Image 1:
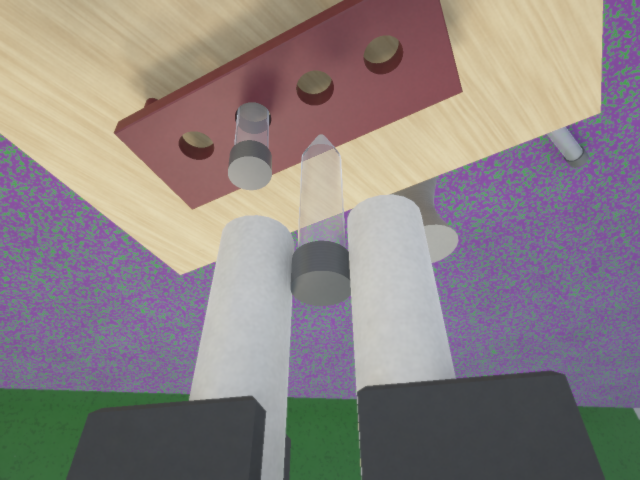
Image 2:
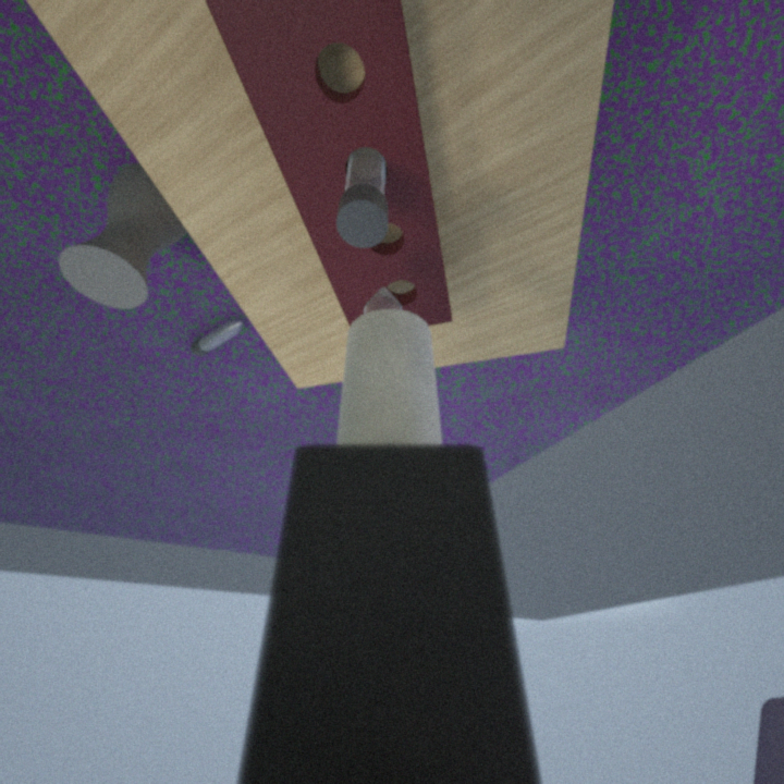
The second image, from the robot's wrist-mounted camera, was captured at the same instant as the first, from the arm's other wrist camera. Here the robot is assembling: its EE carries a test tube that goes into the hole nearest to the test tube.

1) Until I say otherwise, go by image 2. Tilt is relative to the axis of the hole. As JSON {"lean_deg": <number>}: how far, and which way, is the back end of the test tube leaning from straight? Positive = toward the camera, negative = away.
{"lean_deg": 4.0}
